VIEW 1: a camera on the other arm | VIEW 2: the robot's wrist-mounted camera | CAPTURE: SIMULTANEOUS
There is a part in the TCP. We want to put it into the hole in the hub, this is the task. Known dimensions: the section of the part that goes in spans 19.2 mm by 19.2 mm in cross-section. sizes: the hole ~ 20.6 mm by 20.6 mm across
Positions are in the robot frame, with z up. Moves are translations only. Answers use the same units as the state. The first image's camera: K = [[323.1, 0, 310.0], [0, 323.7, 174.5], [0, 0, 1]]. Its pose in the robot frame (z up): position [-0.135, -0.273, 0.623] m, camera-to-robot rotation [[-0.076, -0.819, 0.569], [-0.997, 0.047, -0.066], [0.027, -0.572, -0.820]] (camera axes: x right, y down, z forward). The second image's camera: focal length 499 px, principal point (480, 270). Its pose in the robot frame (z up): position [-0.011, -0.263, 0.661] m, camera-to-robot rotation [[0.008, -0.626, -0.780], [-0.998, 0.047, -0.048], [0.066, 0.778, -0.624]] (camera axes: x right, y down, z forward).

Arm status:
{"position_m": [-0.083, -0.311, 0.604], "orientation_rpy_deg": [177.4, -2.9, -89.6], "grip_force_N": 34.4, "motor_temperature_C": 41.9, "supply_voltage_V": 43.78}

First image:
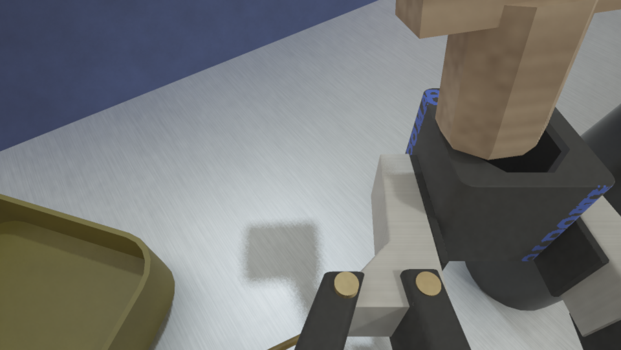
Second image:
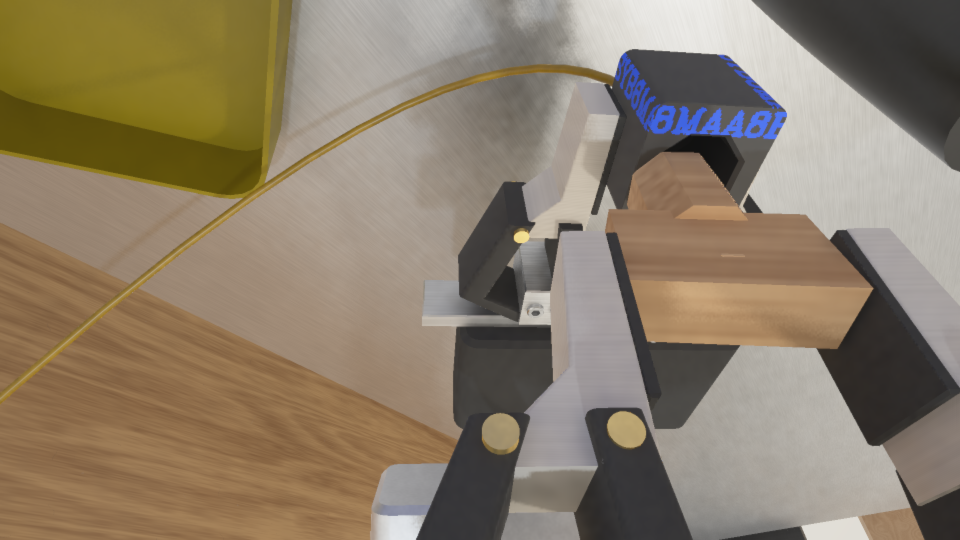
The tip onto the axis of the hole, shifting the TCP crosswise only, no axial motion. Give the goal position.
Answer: [-0.082, -0.317, 0.604]
